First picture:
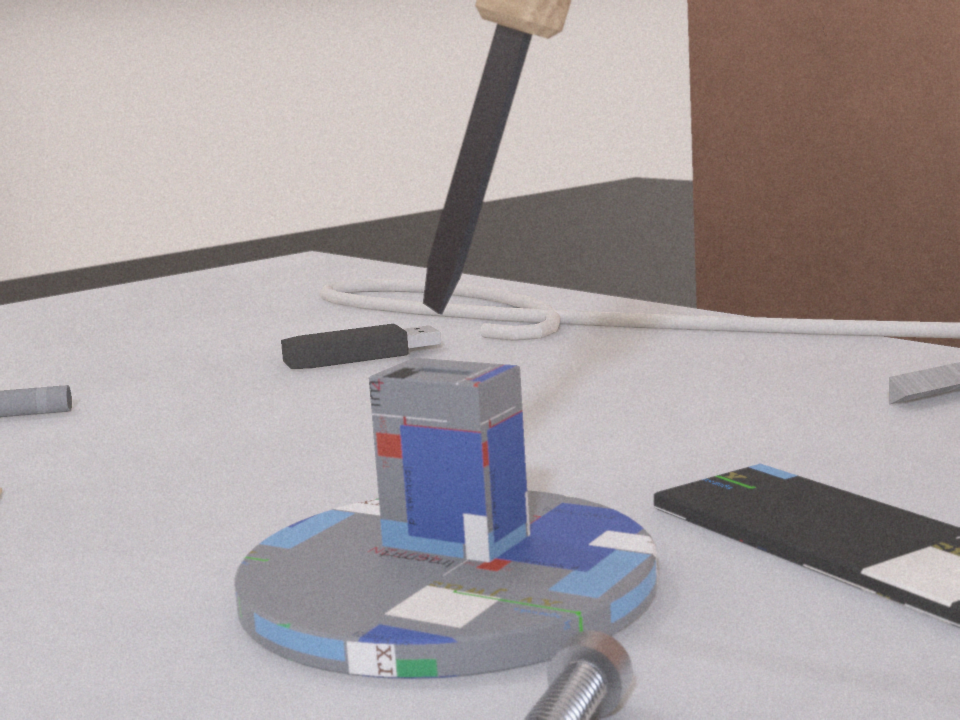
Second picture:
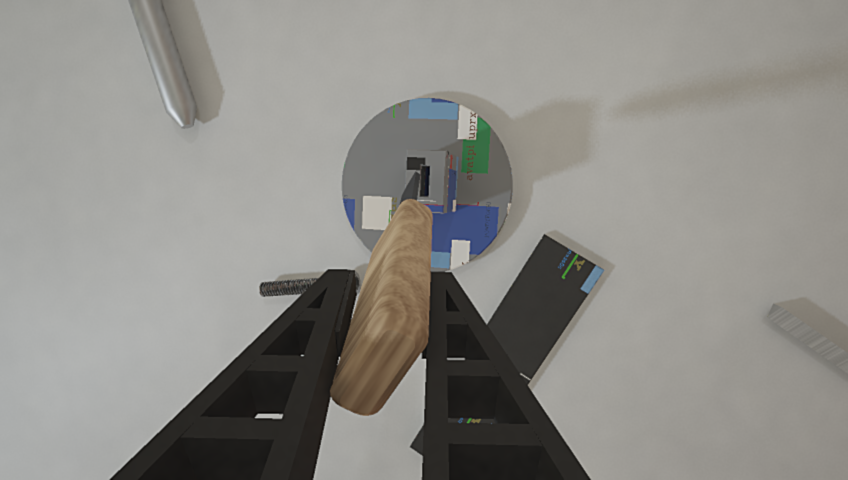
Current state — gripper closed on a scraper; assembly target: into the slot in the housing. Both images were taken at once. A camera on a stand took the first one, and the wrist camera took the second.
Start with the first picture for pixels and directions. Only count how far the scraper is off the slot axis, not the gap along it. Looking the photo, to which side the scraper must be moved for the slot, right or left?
Right

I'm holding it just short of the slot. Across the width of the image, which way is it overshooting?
To the left.

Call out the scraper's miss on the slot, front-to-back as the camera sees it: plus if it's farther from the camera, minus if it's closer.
-2 mm

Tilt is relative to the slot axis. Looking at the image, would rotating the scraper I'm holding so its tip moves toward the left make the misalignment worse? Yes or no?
Yes

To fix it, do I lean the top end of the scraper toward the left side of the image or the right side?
Left side
